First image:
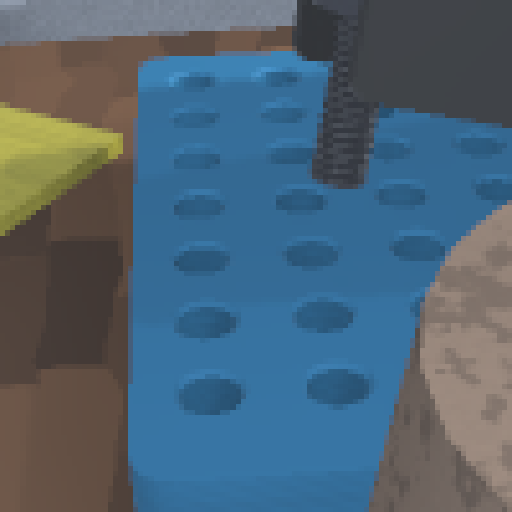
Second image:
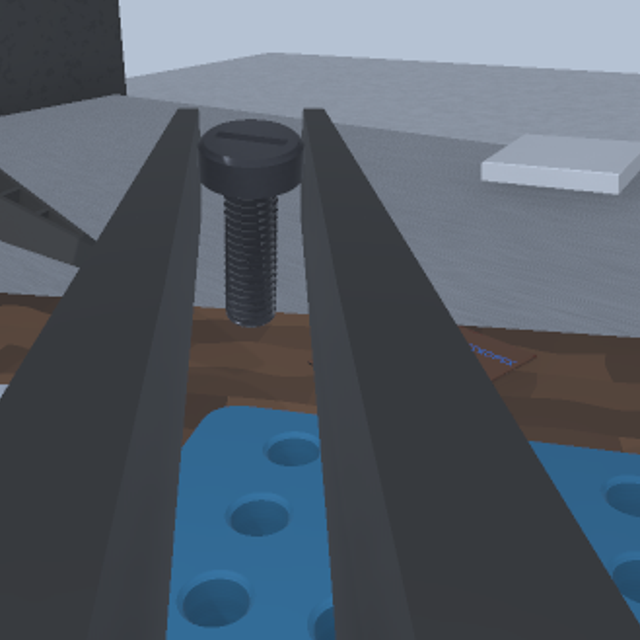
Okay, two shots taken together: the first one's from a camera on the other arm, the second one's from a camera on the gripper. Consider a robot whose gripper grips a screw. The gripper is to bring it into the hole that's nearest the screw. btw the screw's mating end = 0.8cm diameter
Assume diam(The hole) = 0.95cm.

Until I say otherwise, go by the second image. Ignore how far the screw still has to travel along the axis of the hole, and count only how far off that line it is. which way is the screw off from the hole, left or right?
right
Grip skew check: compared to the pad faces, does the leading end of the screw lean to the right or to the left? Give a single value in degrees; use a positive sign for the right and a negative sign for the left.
0
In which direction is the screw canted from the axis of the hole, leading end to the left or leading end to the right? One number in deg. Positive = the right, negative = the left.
-3
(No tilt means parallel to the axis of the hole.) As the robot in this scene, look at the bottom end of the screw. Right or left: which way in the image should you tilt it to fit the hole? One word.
right
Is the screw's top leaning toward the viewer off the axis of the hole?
Yes
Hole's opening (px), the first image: [337, 383]
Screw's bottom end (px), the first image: [337, 179]
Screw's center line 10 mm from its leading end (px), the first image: [350, 110]
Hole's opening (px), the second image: [259, 513]
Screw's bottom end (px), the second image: [250, 313]
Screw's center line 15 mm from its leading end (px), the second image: [250, 228]
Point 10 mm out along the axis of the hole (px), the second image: [255, 456]
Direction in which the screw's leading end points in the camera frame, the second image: [0.00, 0.92, 0.39]
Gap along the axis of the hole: 34 mm
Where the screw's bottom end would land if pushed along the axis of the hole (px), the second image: [263, 513]
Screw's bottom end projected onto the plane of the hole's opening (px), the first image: [335, 380]
